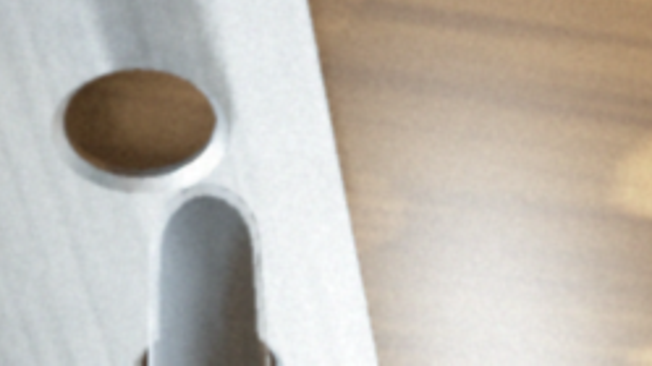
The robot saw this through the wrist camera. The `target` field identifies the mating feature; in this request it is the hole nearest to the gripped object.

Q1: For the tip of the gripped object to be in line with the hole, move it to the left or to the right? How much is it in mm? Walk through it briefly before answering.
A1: Tip at (205,198), hole at (139,132)
Gap along the axis ≈ 1.8 mm
Pushed straight in, it lands at (205,179)
Its miss has a component of 67.3 px to the right
Scale that way ≈ 12.28 px/mm
Offset = 67.3 / 12.28 = 5.5 mm
Answer: left, 5.5 mm
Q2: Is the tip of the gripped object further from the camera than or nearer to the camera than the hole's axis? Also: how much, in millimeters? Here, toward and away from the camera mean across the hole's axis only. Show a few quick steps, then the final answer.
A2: Tip at (205,198), hole at (139,132)
Gap along the axis ≈ 1.8 mm
Pushed straight in, it lands at (205,179)
Its miss has a component of 45.4 px further from the camera
Scale that way ≈ 8.6 px/mm
Offset = 45.4 / 8.6 = 5.3 mm
Answer: further, 5.3 mm
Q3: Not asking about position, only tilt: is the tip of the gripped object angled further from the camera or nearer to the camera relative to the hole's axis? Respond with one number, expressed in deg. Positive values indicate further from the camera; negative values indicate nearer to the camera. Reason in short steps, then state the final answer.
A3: If it were straight, the gripped object would be seen about 51° from end-on
It's seen about 49° from end-on
Its rear end leans 51 - 49 = 2° nearer to the camera, so its tip points further from the camera
Answer: 2
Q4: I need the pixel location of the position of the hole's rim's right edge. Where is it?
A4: (217,134)
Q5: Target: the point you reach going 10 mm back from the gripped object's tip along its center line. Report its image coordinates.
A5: (207,307)
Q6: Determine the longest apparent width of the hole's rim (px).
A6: 156 px
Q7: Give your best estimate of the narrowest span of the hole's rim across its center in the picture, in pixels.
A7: 110 px
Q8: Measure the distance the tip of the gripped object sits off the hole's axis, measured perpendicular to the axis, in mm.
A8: 7.6 mm
